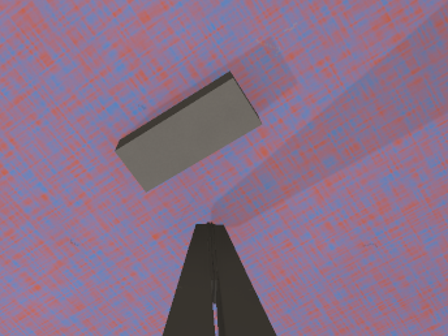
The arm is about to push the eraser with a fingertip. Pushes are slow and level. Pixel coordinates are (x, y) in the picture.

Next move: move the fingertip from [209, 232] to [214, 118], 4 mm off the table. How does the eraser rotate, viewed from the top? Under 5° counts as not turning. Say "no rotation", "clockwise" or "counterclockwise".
counterclockwise

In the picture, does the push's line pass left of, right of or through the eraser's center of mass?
Right of it

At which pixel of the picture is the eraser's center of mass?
[187, 132]
